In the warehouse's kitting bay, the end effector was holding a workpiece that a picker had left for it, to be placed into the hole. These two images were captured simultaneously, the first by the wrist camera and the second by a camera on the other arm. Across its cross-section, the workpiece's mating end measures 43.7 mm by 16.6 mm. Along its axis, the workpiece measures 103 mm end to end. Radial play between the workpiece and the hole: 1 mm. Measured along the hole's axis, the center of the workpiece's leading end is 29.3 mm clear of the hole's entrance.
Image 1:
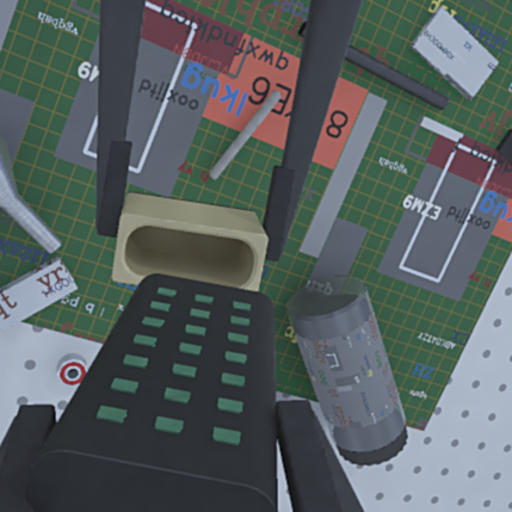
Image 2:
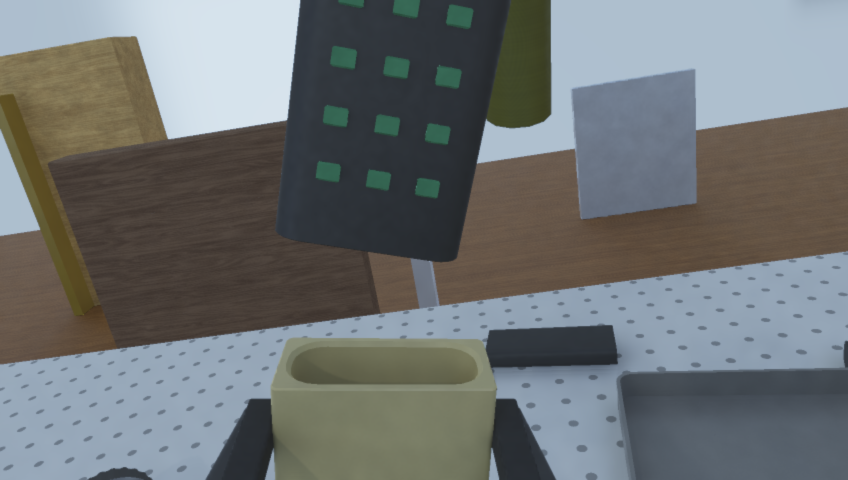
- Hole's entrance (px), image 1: (190, 258)
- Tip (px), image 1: (204, 307)
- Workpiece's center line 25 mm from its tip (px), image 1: (196, 337)
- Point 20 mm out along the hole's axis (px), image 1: (191, 276)
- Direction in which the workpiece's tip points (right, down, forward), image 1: [0.07, -0.23, 0.97]
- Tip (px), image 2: (367, 240)
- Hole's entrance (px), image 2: (385, 361)
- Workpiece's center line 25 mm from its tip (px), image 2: (384, 138)
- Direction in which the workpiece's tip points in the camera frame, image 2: [-0.18, 0.94, 0.30]
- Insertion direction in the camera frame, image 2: [-0.04, 0.95, 0.31]
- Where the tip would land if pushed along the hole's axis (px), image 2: (367, 348)
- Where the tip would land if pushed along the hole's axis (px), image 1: (200, 277)
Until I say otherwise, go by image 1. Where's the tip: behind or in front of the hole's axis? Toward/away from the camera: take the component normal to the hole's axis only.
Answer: Behind
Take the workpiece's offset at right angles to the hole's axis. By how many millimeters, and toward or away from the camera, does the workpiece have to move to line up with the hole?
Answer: 7.3 mm toward the camera.
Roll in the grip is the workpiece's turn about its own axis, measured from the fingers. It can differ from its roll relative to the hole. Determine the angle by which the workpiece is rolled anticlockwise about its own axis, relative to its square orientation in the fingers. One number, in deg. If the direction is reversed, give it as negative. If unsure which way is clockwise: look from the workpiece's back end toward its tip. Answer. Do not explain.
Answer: -9
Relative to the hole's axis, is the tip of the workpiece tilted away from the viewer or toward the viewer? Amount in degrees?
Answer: 2 deg away
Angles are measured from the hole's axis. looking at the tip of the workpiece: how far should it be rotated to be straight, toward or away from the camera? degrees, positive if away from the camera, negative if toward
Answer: -2°
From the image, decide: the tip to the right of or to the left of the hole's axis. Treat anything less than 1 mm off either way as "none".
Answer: Right
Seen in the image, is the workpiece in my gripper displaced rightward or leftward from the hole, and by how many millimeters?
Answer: Rightward, 2.8 mm
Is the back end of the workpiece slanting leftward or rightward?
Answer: It slants leftward.
